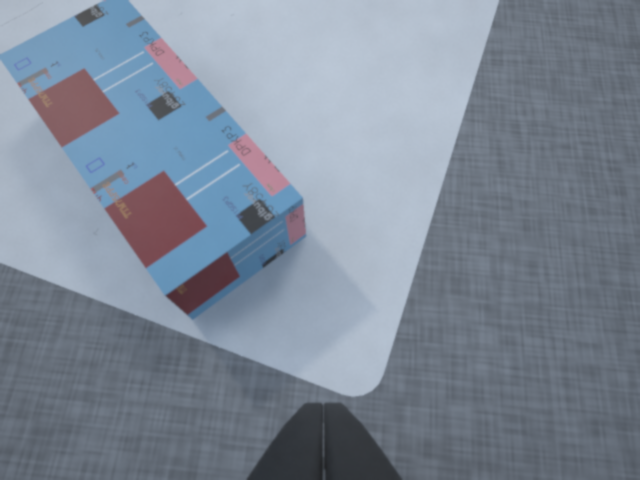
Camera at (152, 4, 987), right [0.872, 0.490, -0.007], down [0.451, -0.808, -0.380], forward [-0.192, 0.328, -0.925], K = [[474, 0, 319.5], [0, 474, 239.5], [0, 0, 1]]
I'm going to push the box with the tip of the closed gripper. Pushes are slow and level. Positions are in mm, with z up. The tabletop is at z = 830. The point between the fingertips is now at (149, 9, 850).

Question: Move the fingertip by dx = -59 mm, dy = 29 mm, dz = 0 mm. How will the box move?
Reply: It slides along with almost no turn.
